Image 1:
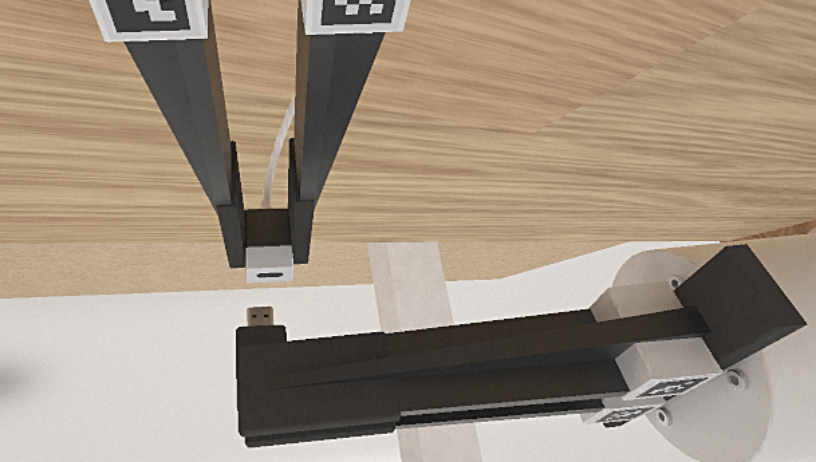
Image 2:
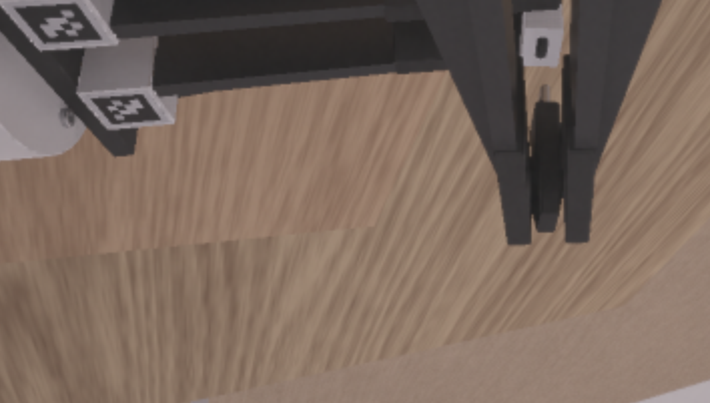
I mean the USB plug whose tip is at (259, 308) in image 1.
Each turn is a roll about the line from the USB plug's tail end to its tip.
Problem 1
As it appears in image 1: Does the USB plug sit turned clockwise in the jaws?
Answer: yes
